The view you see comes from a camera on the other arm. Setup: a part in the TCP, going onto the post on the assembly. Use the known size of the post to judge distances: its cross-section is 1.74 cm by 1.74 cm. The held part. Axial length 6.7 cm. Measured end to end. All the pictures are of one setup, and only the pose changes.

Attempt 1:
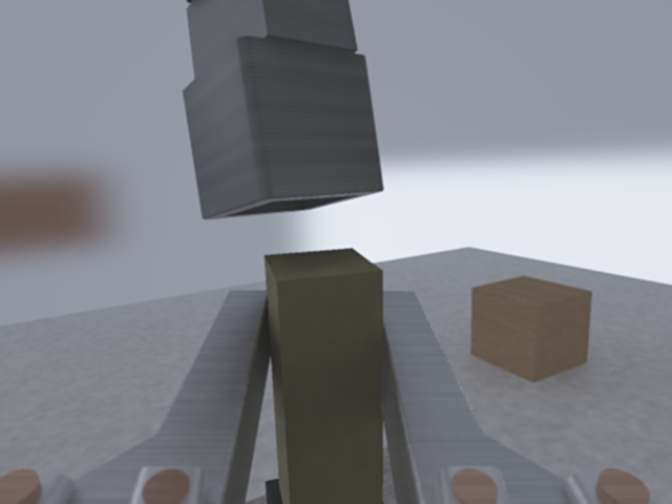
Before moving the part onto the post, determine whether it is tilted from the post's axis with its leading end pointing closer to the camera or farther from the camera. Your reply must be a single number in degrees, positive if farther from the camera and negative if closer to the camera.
-13
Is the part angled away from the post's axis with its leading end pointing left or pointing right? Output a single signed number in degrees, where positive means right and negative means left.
6
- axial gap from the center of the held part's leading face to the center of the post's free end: 9.1 mm

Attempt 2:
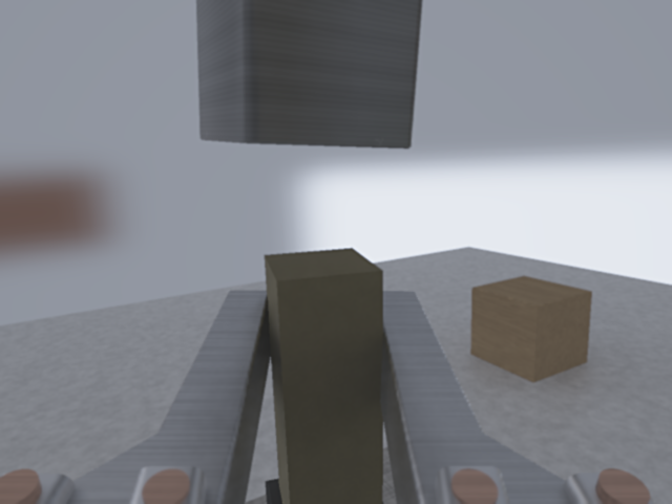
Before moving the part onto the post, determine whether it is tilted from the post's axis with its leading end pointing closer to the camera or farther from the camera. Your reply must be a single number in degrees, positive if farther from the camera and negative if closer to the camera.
0
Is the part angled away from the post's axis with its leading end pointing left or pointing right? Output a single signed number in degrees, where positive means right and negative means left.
-4
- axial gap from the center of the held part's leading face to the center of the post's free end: 20.3 mm

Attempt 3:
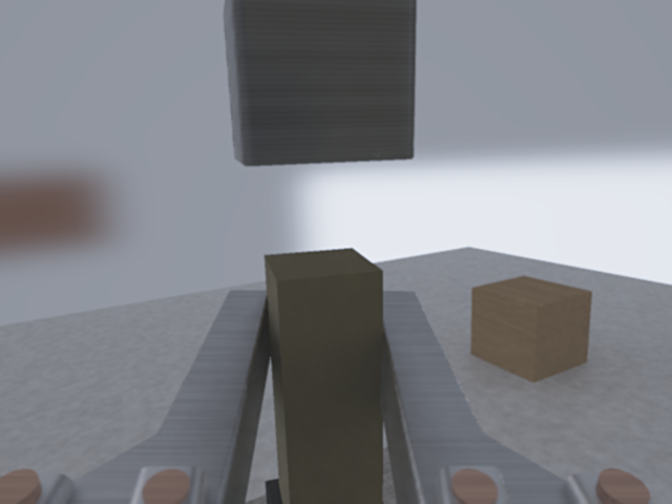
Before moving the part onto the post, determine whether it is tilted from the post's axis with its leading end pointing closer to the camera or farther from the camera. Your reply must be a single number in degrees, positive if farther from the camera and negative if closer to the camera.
0
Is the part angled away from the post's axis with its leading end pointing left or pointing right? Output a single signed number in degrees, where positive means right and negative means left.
0
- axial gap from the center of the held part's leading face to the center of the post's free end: 17.7 mm
